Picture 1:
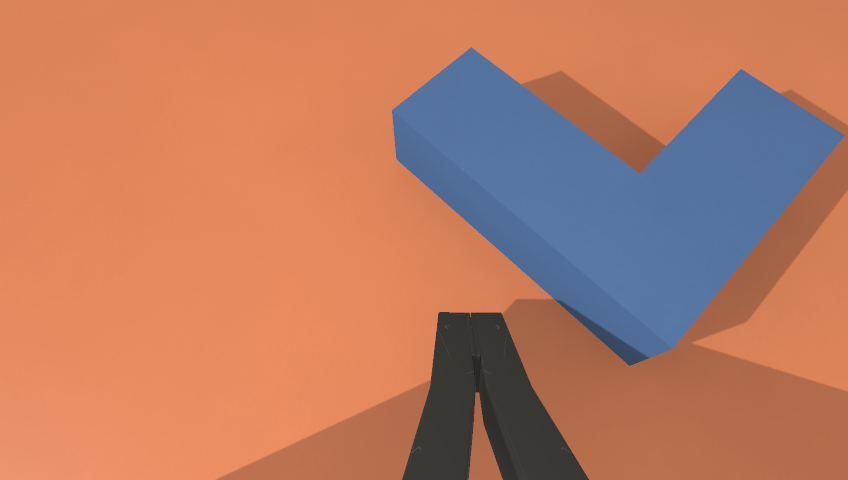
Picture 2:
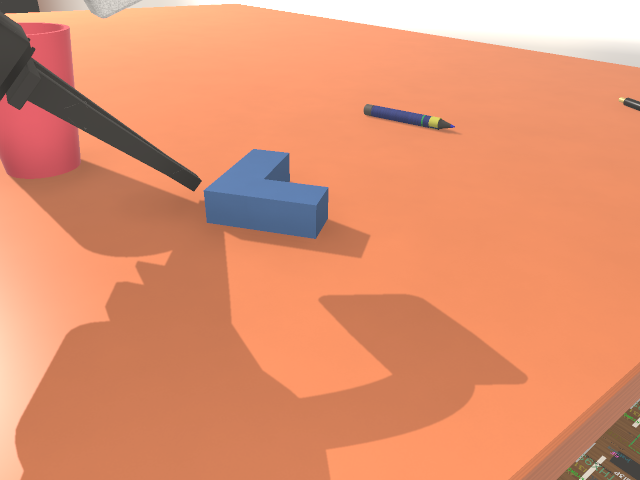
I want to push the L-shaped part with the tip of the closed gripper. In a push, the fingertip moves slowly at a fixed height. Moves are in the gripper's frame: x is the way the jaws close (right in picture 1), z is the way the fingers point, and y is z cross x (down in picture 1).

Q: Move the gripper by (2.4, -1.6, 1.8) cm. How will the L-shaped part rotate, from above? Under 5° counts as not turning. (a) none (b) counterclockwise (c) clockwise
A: a
